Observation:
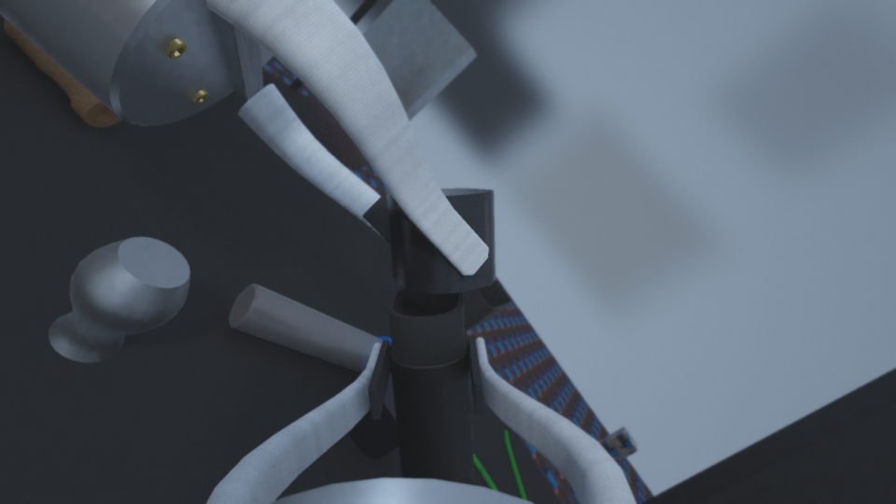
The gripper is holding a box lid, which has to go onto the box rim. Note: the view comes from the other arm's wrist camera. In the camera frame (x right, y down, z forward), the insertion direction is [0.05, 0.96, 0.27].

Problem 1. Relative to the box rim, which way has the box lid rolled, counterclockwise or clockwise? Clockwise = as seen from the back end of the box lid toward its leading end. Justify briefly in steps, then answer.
Across its leading end, its midline runs from [399, 284] to [483, 270]
Matched to the box rim, that would run from [397, 279] to [488, 274]
So it's rolled about 24° counterclockwise
Final answer: counterclockwise

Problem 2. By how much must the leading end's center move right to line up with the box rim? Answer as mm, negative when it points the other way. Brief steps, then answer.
Leading end at [443, 277], box rim at [426, 298]
Gap along the axis ≈ 8.0 mm
Pushed straight on, it lands at [444, 297]
Its miss has a component of 18.0 px right
Scale that way ≈ 2.76 px/mm
Offset = 18.0 / 2.76 = 6.5 mm
Final answer: -6.5

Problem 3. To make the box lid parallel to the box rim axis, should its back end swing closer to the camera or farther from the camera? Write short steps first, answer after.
Leading end at [443, 277]
10 mm back along its center line: [441, 249]
If it were straight, that would be at [441, 250]
The difference has a component of 0.5 px farther from the camera
At about 0.76 px/mm, that's 0.5 / 0.76 = 0.7 mm
Its back end leans asin(0.7 / 10) = 4° that way, so its leading end points closer to the camera
Final answer: closer

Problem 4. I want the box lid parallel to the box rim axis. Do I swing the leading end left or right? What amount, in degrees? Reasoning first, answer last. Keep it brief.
Leading end at [443, 277]
10 mm back along its center line: [441, 249]
If it were straight, that would be at [441, 250]
The difference has a component of 0.3 px right
At about 2.85 px/mm, that's 0.3 / 2.85 = 0.1 mm
Its back end leans asin(0.1 / 10) = 1° that way, so its leading end points left
Final answer: right, 1 degree
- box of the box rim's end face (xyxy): [388, 282, 463, 318]
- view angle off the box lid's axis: 74 degrees
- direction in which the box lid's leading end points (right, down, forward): [0.04, 0.98, 0.21]
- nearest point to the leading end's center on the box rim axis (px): [424, 278]
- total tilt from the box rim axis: 4 degrees
